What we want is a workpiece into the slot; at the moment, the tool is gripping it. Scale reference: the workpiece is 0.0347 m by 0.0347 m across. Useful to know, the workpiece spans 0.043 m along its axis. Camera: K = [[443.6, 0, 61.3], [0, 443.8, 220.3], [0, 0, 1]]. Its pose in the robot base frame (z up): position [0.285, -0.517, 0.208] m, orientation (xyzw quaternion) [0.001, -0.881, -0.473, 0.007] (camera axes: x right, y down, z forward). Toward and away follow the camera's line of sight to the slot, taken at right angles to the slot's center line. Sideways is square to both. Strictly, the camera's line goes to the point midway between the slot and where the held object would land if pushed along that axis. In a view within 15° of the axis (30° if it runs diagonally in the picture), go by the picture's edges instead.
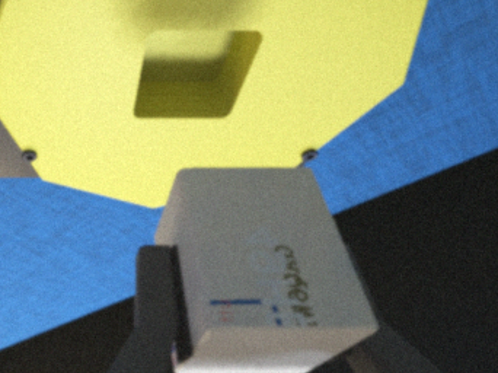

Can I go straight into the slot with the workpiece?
Yes. It's lined up and straight, so push it straight in.
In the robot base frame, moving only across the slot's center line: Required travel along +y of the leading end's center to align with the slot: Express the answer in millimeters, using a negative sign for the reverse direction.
0.0
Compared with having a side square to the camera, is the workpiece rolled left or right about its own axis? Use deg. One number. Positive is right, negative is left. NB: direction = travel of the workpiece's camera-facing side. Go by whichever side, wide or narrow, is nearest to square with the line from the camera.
25
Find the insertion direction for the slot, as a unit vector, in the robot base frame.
[0.00, 0.00, -1.00]
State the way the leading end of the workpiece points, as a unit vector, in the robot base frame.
[0.00, 0.00, -1.00]
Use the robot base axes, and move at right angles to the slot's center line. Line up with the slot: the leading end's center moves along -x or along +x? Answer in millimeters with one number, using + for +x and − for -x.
-0.3
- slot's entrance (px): (192, 79)
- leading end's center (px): (224, 205)
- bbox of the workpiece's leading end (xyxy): [155, 166, 311, 236]
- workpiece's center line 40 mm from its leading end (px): (261, 344)
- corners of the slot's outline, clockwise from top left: (148, 30), (266, 30), (228, 118), (131, 119)
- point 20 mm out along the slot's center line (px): (203, 119)
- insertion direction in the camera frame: [-0.01, -0.83, 0.55]
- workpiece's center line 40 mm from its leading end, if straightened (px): (261, 344)
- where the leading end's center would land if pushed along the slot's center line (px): (191, 79)
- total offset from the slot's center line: 0.4 mm
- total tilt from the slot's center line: 0°
